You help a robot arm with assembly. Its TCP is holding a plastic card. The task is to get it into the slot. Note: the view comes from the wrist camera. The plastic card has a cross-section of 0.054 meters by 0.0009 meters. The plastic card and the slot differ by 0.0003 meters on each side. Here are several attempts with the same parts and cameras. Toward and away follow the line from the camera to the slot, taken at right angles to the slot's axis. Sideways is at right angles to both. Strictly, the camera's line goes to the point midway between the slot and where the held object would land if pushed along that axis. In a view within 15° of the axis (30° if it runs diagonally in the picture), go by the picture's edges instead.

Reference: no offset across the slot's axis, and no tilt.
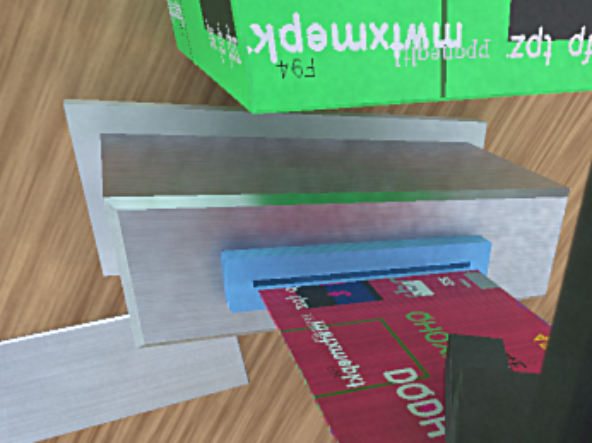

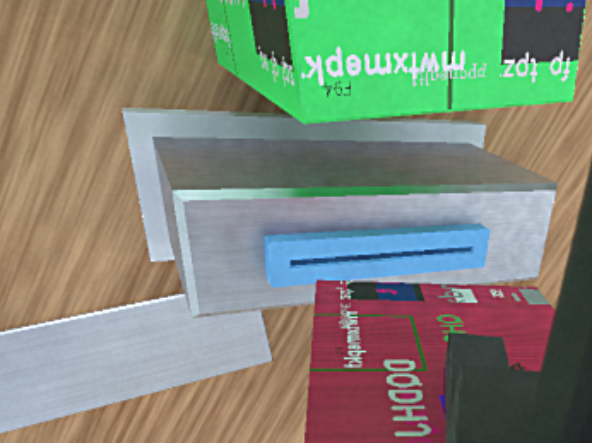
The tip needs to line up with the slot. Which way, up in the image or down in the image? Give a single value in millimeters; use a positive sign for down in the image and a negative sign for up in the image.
2.0
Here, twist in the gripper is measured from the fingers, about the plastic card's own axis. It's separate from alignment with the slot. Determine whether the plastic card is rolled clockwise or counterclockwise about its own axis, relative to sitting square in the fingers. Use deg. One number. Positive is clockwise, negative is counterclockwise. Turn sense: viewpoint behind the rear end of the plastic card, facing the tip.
-0.3
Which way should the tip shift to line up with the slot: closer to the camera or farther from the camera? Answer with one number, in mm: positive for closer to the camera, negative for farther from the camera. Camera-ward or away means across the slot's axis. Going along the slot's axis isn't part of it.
-2.1
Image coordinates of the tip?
[430, 284]
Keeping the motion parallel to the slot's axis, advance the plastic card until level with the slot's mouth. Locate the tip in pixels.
[388, 246]

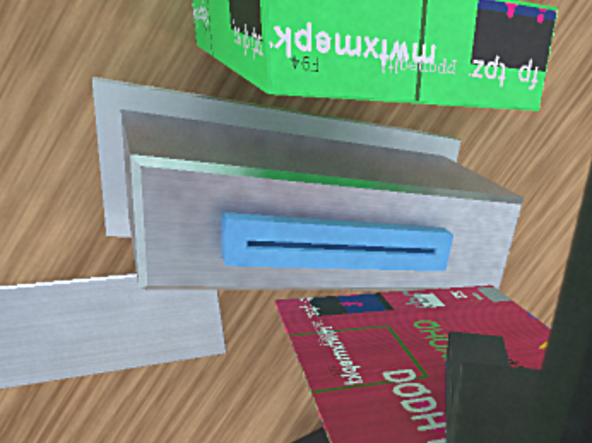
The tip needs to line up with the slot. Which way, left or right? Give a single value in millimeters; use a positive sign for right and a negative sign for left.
0.2
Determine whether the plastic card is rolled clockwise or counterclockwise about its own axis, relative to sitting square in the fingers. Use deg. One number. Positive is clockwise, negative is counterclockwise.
-0.2
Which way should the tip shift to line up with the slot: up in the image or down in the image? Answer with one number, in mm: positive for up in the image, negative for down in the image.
-0.2
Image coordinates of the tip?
[391, 293]
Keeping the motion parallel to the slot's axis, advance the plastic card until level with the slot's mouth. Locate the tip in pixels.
[348, 247]

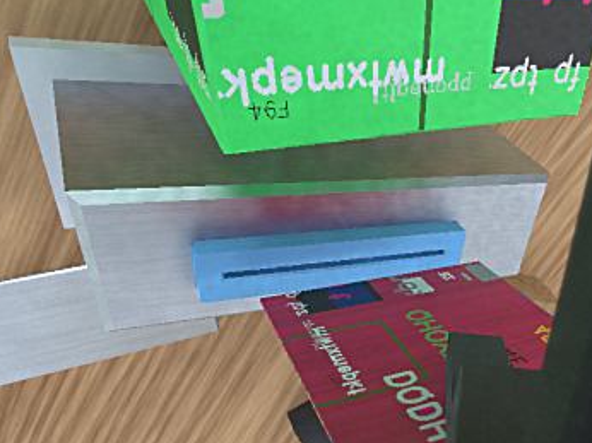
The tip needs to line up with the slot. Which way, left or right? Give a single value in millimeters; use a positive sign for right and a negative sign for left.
-4.4
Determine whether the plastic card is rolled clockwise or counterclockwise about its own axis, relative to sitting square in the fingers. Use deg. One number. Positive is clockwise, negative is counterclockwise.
-4.4
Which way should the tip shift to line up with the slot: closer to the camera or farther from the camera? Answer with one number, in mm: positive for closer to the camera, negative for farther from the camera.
2.6
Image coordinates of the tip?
[377, 279]
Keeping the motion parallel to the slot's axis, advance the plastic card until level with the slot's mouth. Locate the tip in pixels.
[365, 261]

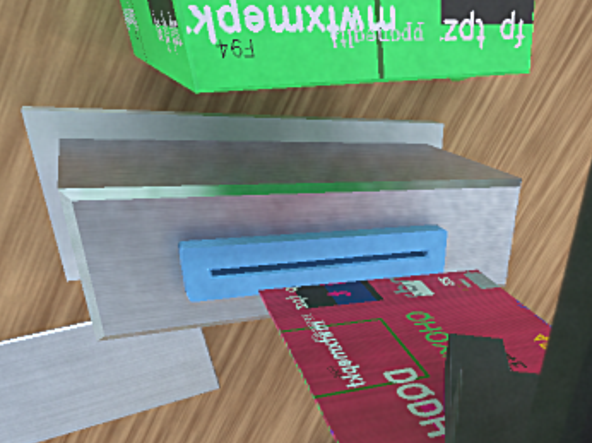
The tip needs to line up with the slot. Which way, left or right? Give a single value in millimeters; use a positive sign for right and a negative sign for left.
-6.7
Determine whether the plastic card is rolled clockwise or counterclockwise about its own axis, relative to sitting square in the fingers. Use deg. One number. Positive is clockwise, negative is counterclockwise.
0.0
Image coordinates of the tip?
[377, 280]
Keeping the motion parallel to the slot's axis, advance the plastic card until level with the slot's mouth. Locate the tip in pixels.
[356, 262]

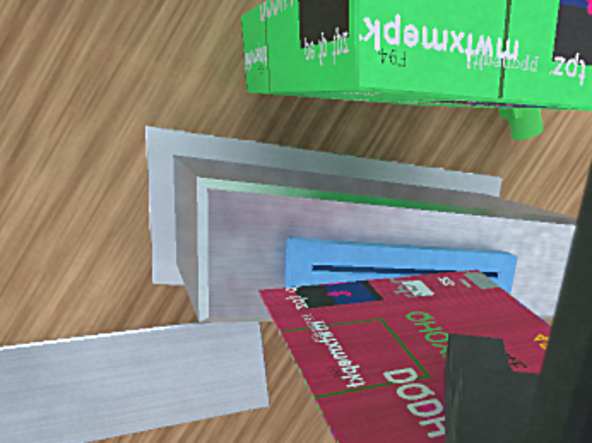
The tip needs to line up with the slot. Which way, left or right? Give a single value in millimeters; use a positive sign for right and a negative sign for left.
15.4
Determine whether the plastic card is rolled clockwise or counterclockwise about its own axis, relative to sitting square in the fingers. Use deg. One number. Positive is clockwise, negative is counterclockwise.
0.0
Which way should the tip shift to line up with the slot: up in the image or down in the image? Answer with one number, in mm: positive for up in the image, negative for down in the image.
-3.4
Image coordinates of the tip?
[377, 280]
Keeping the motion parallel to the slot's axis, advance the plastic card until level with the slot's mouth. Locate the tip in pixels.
[359, 267]
